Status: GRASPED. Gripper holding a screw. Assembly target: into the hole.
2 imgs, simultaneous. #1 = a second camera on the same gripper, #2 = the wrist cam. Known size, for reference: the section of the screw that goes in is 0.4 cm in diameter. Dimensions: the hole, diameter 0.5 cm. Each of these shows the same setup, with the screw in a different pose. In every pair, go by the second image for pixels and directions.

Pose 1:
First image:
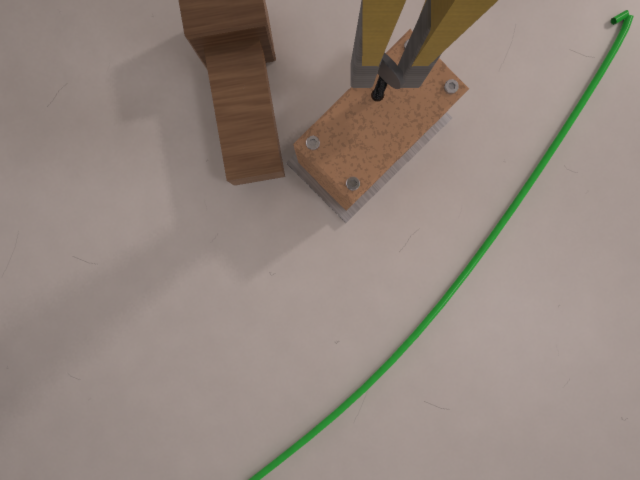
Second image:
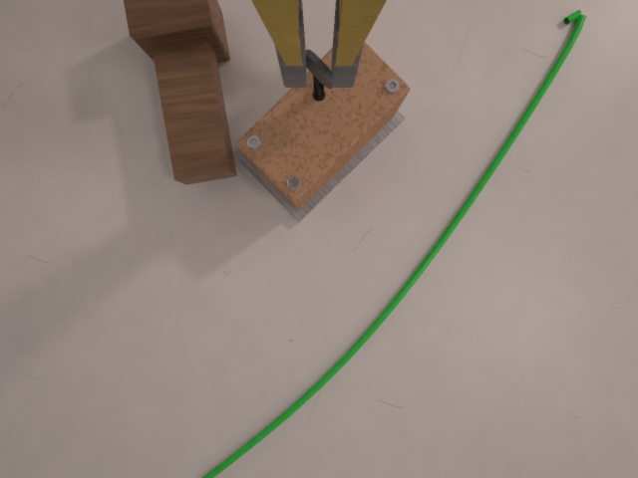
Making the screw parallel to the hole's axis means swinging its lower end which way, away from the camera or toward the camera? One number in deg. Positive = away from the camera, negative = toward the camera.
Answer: 0
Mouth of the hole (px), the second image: [318, 94]

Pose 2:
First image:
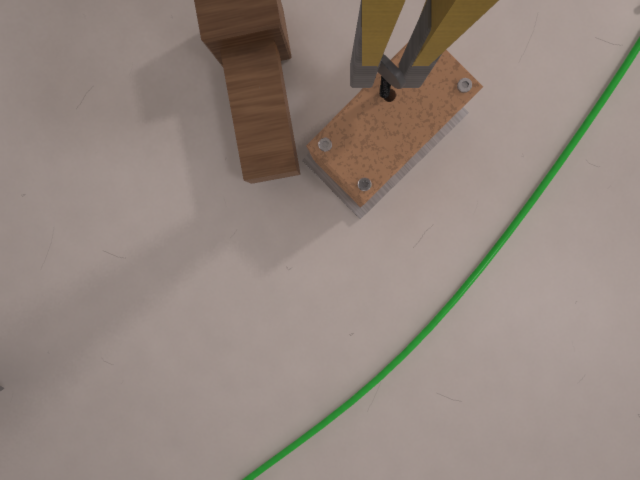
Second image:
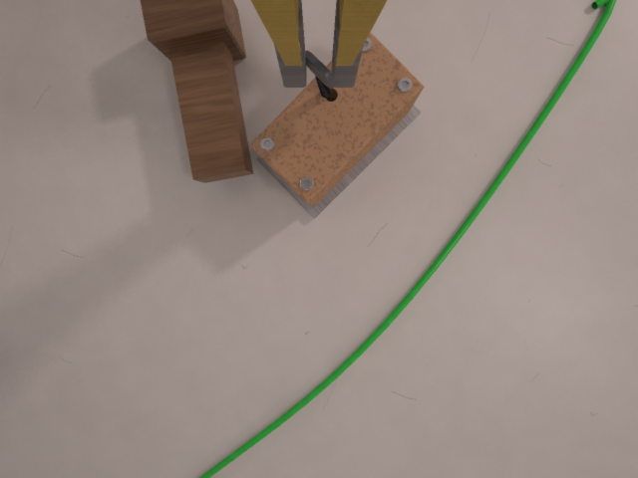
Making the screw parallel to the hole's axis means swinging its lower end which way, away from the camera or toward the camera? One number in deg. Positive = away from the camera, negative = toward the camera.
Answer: +1
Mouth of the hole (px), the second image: [331, 95]

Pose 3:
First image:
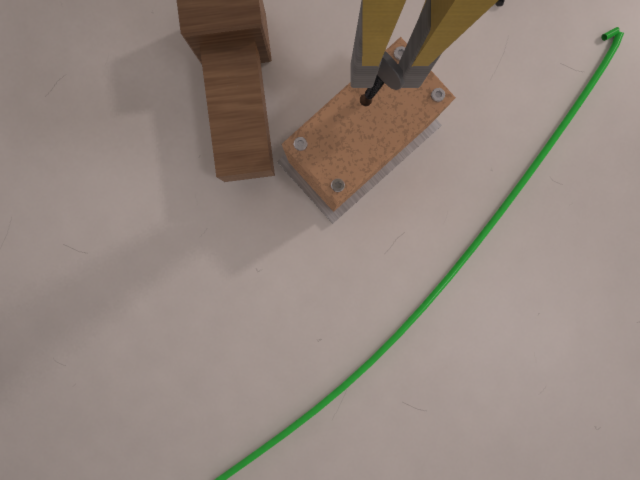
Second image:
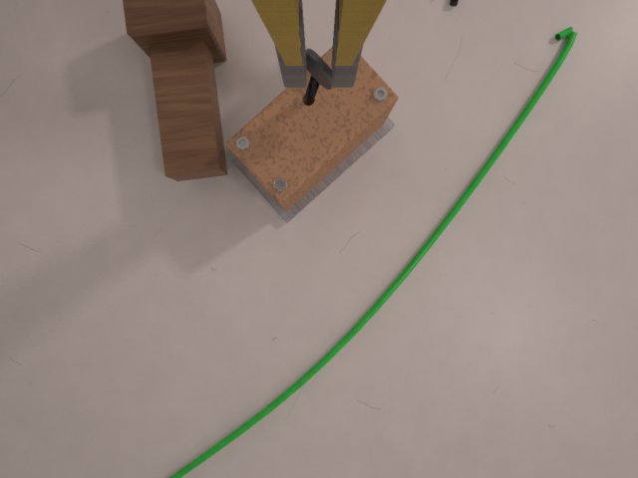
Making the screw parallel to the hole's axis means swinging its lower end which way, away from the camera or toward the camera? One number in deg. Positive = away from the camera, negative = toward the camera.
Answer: -1
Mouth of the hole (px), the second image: [308, 99]

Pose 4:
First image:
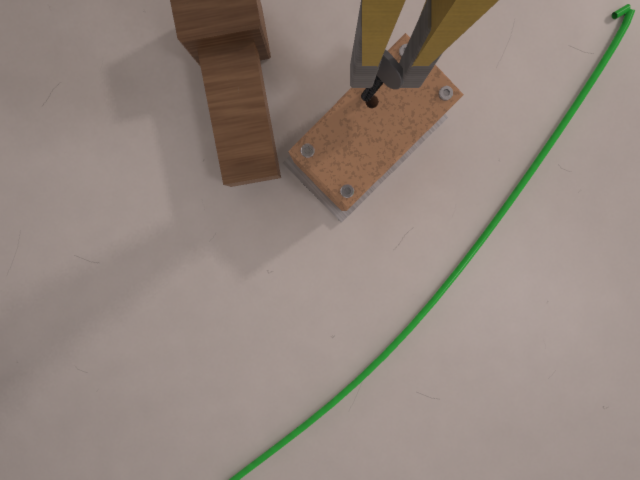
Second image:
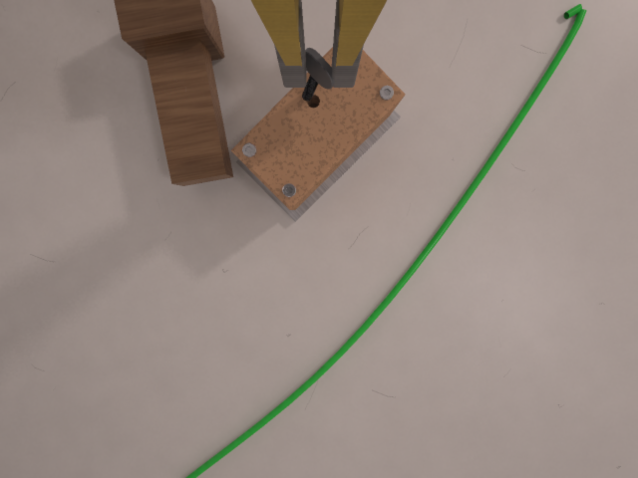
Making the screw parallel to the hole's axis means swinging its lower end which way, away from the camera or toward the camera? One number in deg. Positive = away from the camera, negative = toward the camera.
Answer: +6
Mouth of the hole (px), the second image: [313, 101]
